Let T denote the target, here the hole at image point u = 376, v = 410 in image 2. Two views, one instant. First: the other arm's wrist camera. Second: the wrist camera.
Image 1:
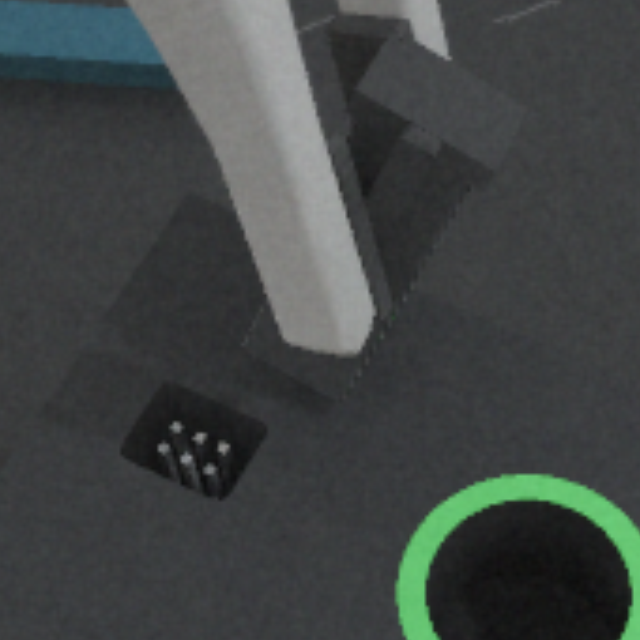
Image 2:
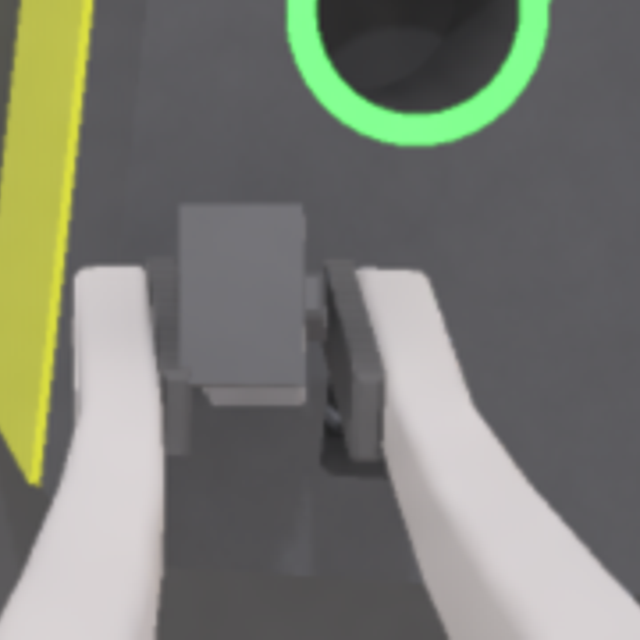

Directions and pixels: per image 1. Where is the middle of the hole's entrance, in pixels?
(193, 440)
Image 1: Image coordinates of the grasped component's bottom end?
(306, 350)
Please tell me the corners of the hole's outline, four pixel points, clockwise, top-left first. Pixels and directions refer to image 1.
(164, 377), (271, 426), (223, 504), (115, 454)
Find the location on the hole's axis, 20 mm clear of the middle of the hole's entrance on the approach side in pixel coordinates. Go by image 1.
(152, 293)
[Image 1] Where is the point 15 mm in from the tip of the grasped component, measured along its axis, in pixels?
(377, 220)
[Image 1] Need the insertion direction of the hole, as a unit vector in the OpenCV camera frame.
[0.00, 0.41, 0.91]
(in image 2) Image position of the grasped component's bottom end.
(256, 340)
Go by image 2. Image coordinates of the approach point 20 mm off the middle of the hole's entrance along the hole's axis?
(474, 495)
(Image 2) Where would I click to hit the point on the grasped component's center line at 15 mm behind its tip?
(249, 316)
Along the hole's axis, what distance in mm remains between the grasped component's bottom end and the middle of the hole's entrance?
2.0 mm
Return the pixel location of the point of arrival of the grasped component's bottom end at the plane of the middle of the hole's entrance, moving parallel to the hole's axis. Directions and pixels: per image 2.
(249, 333)
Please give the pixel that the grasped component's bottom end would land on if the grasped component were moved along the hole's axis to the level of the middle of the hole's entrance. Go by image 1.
(308, 363)
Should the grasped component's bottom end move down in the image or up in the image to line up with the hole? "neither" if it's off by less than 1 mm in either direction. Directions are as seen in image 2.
down
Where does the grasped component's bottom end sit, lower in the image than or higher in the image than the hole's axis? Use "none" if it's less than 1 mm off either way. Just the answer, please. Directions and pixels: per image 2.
higher
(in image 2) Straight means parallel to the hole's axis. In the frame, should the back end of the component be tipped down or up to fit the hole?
down
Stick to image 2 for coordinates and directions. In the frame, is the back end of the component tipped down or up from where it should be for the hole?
up
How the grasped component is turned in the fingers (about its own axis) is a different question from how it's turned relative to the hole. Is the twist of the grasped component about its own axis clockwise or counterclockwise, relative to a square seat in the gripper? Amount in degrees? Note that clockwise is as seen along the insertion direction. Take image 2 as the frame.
0.5 degrees clockwise
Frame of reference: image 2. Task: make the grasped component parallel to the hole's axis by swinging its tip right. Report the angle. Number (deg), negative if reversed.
-15.2
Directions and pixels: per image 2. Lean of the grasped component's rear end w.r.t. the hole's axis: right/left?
left
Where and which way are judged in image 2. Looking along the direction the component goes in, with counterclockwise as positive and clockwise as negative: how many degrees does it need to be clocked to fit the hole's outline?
-4.9°
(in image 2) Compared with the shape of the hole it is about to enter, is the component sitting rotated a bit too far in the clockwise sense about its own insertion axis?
No
